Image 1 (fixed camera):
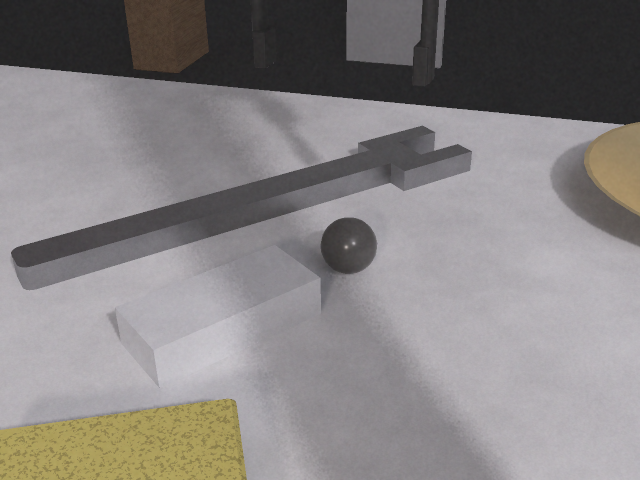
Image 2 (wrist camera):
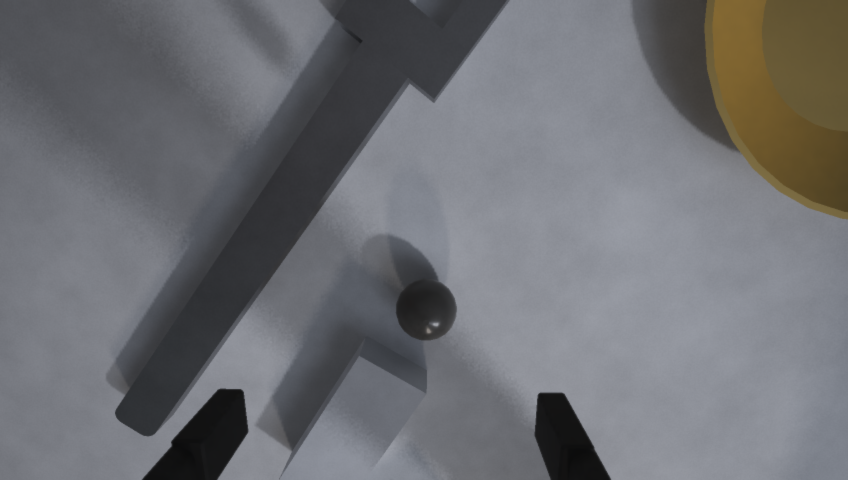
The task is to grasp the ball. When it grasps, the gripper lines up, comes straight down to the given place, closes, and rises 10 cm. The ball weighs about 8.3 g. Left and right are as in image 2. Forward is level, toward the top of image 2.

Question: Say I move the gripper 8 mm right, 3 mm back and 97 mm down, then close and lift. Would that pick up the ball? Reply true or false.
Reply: true

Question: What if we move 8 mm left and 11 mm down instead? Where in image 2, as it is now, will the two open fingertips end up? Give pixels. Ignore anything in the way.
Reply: [237, 383] and [495, 386]

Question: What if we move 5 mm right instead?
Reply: [265, 411] and [553, 414]

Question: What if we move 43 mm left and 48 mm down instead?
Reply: [194, 326] and [385, 327]

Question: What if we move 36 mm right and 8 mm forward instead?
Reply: [388, 385] and [686, 389]
